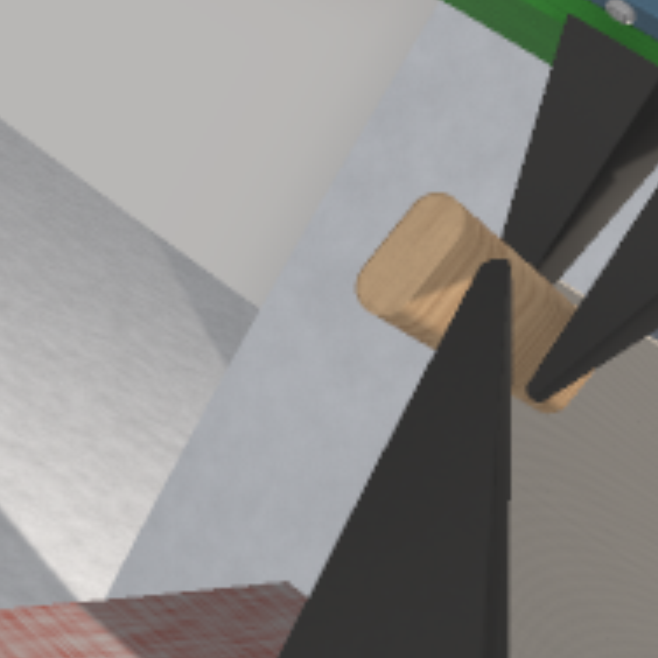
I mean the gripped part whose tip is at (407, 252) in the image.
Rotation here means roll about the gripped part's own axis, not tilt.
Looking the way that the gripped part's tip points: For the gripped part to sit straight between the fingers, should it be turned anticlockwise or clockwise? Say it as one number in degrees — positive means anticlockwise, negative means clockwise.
-5
